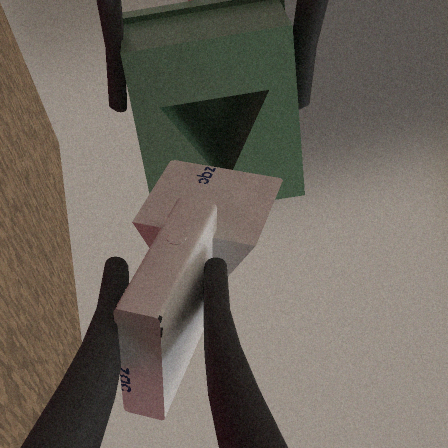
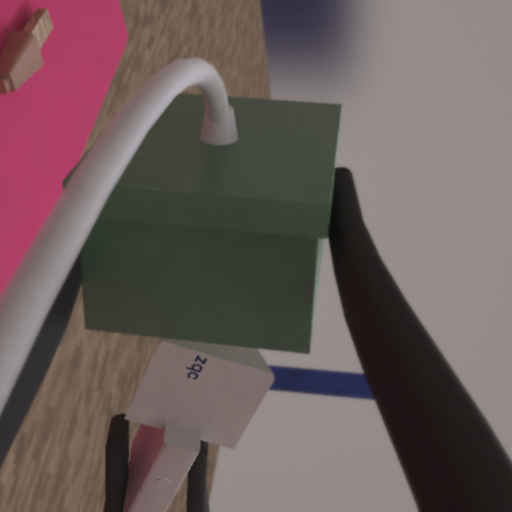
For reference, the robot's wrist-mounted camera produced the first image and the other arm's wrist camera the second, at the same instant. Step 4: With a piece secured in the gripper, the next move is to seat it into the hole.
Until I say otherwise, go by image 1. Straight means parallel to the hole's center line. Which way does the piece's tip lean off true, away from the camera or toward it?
Toward
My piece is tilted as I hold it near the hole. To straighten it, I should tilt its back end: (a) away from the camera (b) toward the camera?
b
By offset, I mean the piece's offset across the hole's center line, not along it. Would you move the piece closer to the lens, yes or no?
Yes
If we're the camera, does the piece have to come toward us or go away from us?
toward us
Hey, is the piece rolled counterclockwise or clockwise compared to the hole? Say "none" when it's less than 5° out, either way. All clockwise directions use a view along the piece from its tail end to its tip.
Clockwise
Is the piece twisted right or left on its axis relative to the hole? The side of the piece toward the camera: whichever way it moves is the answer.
Right
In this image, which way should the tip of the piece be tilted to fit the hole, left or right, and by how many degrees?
Left, 21 degrees
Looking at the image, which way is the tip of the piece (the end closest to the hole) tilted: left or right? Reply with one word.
right
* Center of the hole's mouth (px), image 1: (218, 128)
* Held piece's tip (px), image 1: (226, 195)
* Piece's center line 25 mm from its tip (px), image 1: (194, 259)
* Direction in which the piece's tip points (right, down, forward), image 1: [0.30, -0.65, 0.70]
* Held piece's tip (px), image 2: (220, 334)
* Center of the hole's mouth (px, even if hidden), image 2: (217, 276)
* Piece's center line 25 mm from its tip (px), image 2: (183, 406)
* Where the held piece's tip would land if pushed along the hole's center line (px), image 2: (221, 256)
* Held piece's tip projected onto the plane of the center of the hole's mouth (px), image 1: (220, 159)
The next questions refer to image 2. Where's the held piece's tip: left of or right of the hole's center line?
Right
